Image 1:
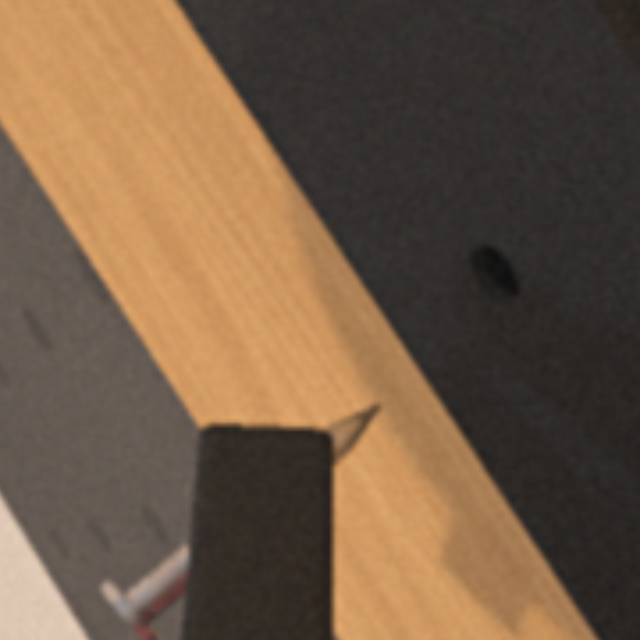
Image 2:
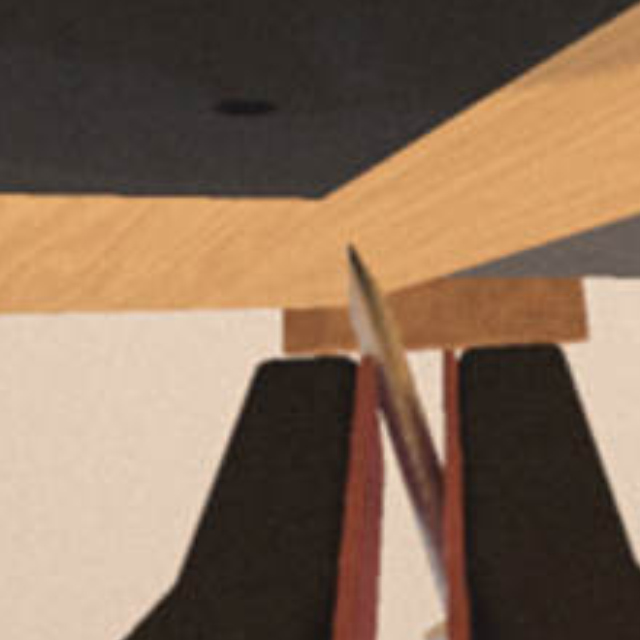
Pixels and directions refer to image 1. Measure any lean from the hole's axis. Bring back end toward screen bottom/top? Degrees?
Toward screen top, 7°
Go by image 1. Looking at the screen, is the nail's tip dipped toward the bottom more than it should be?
No
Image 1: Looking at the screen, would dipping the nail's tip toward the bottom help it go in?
Yes
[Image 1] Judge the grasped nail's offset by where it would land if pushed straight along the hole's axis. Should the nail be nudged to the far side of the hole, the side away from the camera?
No
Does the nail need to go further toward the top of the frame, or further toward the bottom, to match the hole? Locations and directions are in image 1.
Further toward the top
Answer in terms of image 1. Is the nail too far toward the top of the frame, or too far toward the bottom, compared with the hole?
Too far toward the bottom
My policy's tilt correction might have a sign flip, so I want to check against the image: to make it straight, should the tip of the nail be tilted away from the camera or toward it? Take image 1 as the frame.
The tip should be tilted away from the camera.
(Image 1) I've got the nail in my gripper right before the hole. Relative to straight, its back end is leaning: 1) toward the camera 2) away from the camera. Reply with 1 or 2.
2
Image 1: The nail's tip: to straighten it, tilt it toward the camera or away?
Away, by 15°.
